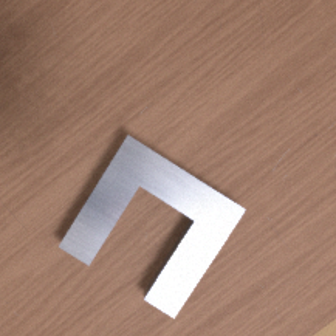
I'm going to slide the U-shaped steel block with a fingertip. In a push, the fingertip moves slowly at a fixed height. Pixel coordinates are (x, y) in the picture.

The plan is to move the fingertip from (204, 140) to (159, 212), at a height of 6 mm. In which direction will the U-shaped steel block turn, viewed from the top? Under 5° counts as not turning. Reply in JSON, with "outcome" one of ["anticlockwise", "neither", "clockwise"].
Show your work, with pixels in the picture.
In the picture, it goes mostly down.
The center of mass is at (155, 218).
The push's line passes through the center of mass.
Pushing down, through the center of mass, slides it with almost no turn.
Answer: {"outcome": "neither"}
